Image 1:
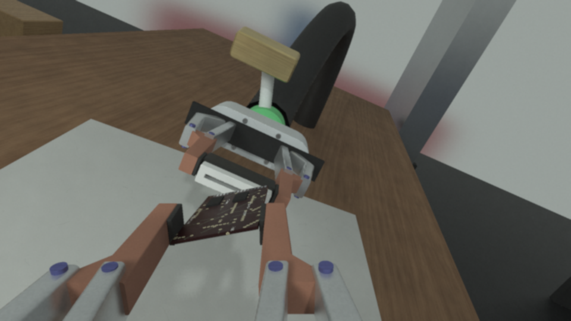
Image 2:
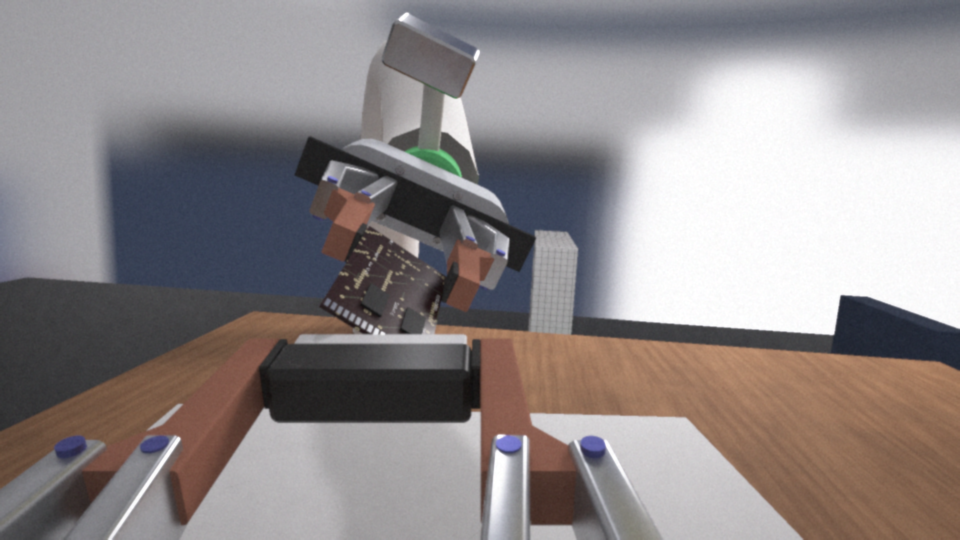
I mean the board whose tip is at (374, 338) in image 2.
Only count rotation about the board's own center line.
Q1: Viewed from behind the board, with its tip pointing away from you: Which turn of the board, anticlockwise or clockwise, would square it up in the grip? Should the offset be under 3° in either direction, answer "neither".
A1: Clockwise
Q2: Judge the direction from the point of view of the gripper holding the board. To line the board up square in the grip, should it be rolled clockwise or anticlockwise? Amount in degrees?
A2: Clockwise, 11°
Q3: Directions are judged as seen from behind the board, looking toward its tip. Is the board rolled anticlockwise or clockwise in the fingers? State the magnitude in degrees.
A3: Anticlockwise, 11°
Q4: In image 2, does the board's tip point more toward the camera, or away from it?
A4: Toward
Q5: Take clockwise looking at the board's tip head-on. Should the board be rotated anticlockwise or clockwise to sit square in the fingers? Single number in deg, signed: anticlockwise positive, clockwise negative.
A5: 11
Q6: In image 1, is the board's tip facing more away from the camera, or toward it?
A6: Away
